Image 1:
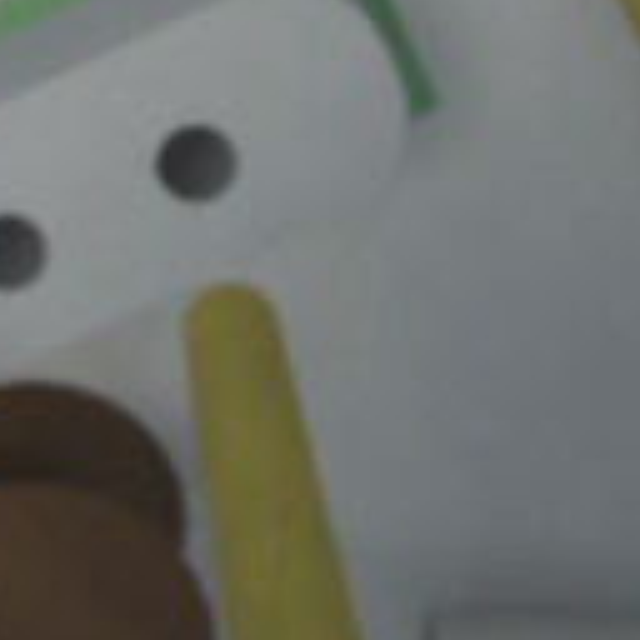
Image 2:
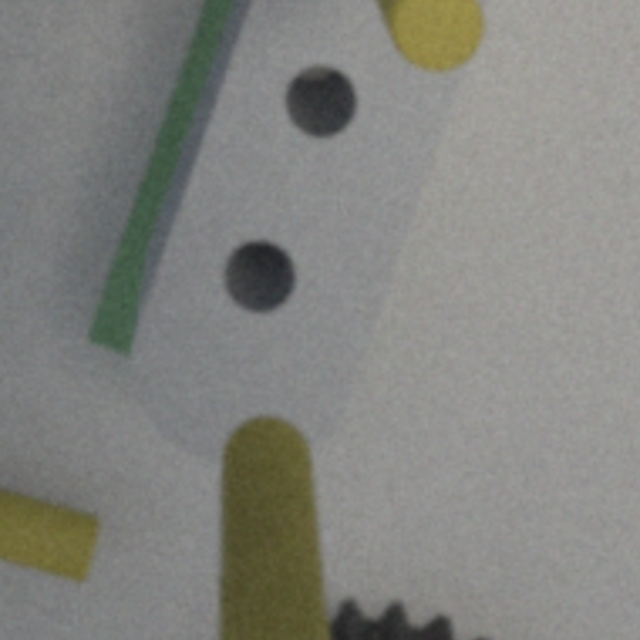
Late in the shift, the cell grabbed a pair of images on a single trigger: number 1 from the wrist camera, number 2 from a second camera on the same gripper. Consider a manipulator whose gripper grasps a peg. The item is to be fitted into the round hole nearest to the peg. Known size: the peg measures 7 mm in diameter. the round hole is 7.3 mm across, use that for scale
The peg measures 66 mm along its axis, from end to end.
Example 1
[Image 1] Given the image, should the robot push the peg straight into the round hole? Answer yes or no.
Yes. It's lined up and straight, so guide it straight in.
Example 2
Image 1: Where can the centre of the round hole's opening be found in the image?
[196, 164]
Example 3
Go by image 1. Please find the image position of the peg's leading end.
[229, 325]
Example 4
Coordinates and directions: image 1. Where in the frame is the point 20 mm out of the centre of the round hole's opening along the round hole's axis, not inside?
[212, 244]
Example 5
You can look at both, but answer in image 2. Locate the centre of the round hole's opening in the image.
[259, 276]
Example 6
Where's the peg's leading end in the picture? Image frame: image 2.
[267, 458]
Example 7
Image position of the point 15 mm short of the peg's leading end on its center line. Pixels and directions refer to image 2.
[271, 569]
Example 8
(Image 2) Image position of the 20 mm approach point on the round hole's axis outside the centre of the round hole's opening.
[263, 364]
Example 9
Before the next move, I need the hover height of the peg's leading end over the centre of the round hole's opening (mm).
36.6
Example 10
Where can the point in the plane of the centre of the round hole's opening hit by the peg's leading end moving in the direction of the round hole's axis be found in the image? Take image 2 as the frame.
[259, 276]
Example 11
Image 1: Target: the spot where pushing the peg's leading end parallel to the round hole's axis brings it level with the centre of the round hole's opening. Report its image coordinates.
[196, 164]
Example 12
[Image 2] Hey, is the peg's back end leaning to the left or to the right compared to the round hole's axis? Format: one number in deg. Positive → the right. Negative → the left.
0
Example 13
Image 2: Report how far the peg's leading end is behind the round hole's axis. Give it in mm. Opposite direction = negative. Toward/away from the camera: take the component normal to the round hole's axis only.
0.0
